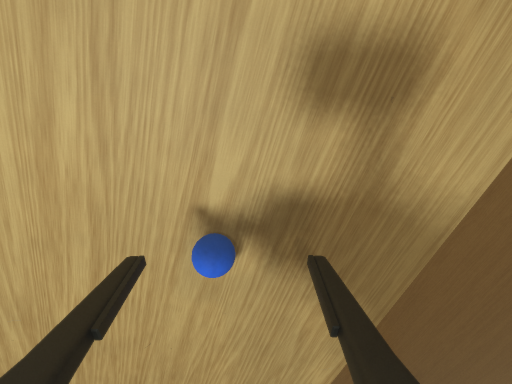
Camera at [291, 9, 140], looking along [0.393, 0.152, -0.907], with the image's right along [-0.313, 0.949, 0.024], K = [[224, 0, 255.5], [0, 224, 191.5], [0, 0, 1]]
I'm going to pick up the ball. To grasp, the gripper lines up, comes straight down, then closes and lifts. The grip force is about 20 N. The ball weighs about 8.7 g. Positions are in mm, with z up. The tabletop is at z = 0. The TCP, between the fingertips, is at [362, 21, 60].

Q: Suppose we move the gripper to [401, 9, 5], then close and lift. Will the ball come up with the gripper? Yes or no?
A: Yes

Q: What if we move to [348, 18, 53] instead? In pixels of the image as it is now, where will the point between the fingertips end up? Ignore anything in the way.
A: [232, 226]

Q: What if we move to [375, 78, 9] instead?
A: [305, 242]

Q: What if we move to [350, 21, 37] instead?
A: [237, 213]

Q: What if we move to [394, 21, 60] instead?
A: [211, 305]

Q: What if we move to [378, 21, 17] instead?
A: [227, 232]

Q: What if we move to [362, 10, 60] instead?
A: [205, 254]
